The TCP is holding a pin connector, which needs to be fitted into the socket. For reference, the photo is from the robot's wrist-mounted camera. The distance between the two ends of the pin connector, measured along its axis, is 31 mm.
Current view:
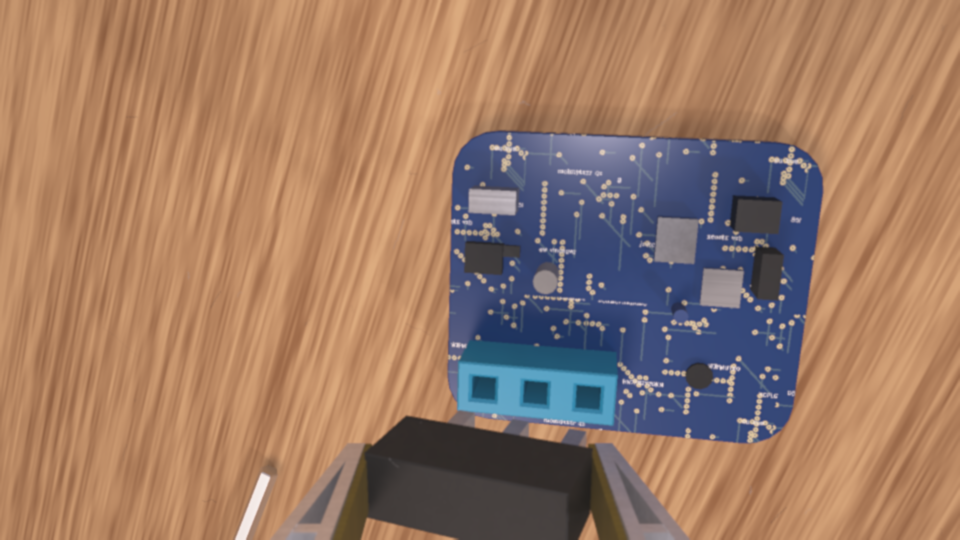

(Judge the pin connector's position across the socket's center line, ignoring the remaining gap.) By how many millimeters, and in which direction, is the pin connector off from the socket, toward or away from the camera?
0.6 mm away from the camera
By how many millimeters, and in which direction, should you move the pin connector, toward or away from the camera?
0.6 mm toward the camera
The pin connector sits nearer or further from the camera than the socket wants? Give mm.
Further, 0.6 mm.
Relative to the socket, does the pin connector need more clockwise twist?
Yes.
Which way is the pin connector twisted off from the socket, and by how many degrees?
Counterclockwise, 2°
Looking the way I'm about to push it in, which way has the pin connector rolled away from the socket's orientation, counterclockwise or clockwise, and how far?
Counterclockwise, 2°.
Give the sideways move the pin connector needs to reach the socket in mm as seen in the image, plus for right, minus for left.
+1.3 mm
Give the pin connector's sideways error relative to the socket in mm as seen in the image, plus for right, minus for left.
-1.3 mm
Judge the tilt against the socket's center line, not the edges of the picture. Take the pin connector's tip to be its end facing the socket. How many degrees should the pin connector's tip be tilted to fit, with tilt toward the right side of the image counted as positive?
-12°
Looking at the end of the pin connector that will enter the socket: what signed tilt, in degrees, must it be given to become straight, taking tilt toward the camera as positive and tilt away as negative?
-4°
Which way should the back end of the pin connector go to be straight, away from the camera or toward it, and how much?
Toward the camera, 4 degrees.
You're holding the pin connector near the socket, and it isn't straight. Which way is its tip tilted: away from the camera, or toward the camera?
toward
